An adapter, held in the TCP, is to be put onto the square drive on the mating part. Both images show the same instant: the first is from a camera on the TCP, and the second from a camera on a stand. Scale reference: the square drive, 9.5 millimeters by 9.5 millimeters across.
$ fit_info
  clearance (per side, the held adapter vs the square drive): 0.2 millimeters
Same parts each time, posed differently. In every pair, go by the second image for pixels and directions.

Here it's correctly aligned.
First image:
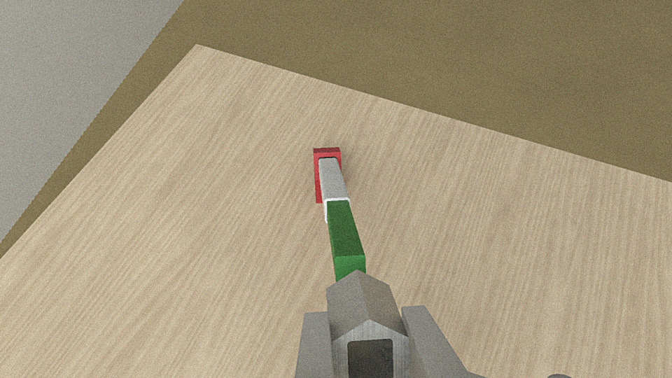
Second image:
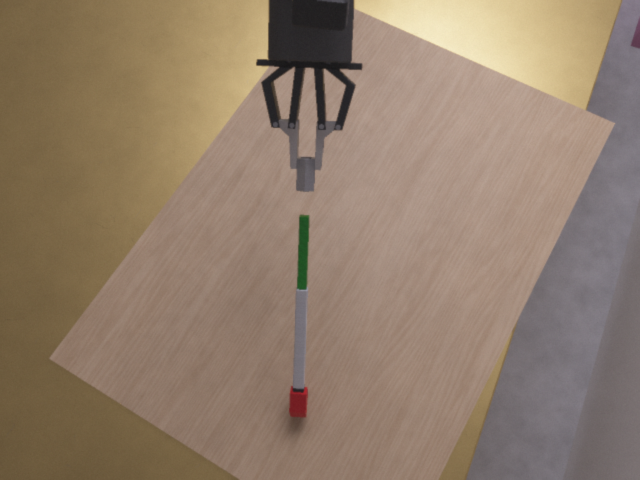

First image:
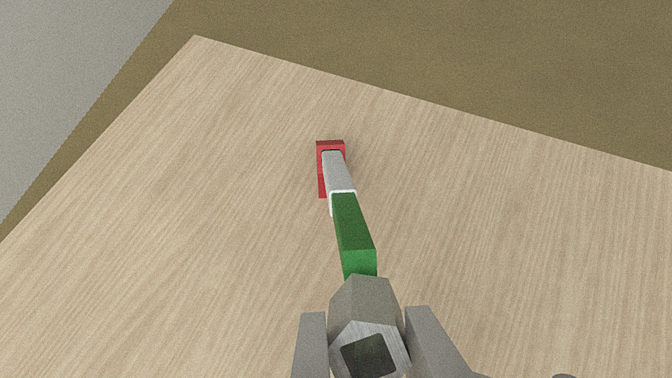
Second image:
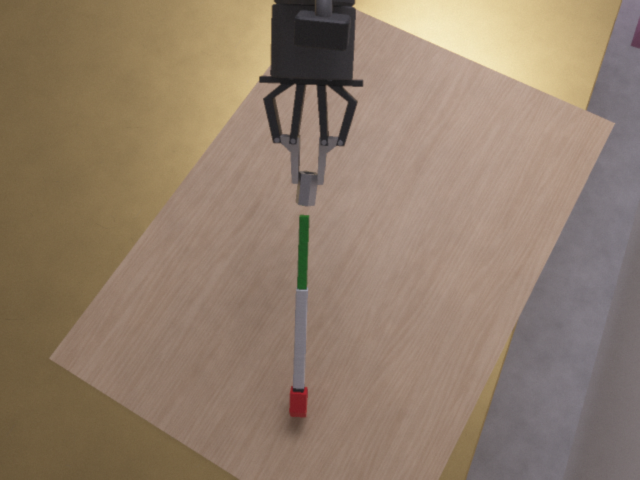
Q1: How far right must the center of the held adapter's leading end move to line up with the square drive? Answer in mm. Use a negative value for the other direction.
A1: -0.3
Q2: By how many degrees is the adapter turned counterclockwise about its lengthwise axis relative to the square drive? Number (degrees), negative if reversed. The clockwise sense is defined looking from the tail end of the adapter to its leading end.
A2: 20

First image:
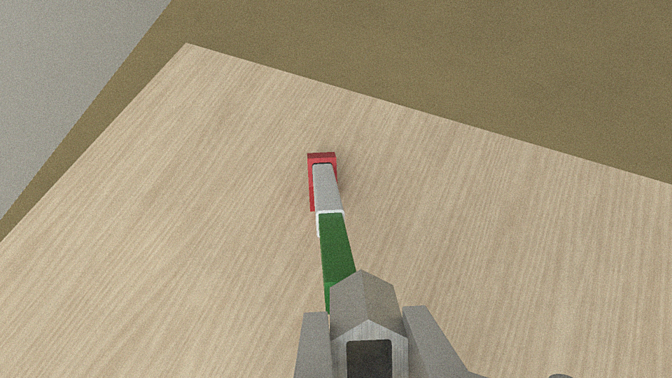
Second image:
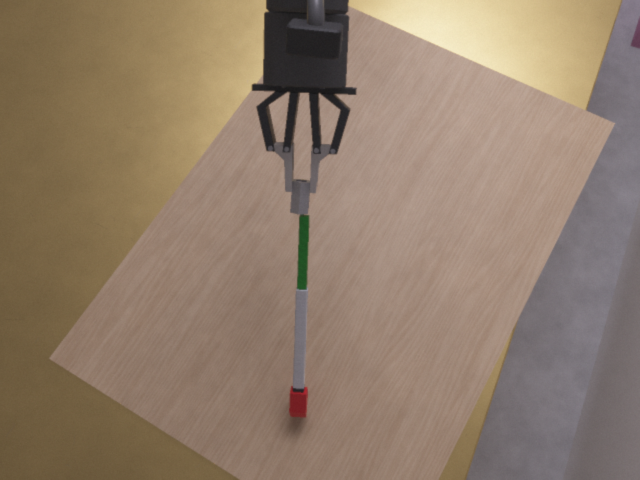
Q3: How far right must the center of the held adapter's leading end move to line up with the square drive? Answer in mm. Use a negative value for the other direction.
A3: 5.0
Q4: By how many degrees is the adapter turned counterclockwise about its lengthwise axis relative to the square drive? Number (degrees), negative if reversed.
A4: 0
